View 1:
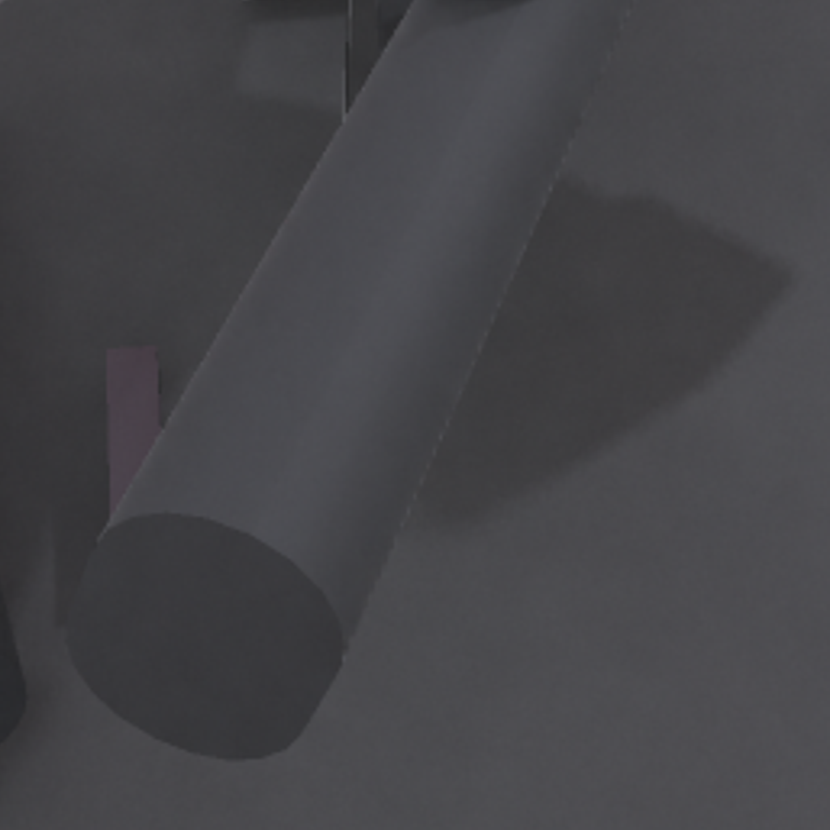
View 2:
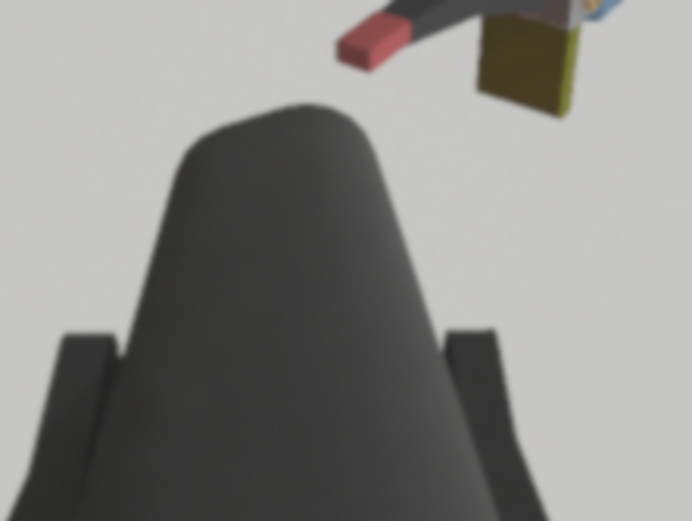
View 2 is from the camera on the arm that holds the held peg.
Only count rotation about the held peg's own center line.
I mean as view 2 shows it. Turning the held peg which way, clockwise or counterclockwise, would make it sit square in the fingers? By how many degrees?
clockwise, 17°
